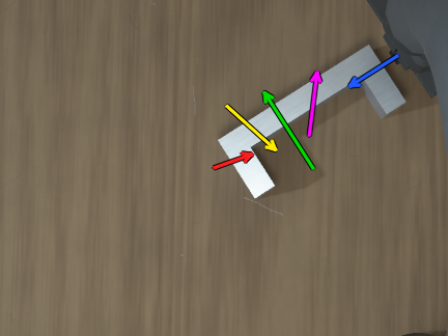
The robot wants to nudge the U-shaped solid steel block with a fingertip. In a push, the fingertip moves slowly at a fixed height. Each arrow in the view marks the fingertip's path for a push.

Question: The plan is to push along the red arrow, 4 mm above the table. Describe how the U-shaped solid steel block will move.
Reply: It slides along with almost no turn.
